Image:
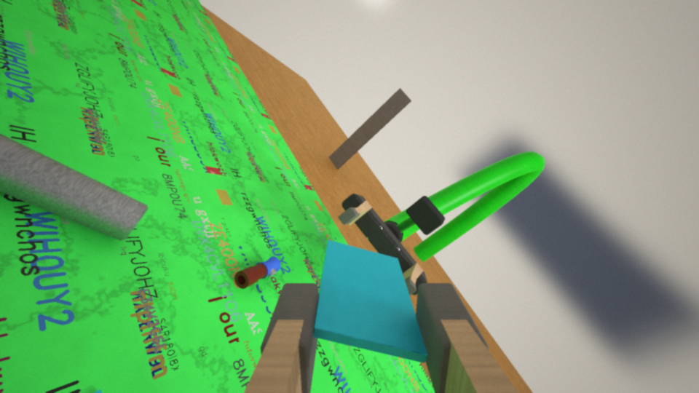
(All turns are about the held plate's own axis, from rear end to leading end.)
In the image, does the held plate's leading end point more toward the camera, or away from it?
away
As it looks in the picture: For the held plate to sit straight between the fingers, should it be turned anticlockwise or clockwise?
anticlockwise
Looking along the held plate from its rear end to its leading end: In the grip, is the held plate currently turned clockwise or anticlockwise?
clockwise
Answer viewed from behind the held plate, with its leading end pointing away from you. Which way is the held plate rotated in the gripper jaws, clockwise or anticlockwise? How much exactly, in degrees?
clockwise, 16 degrees
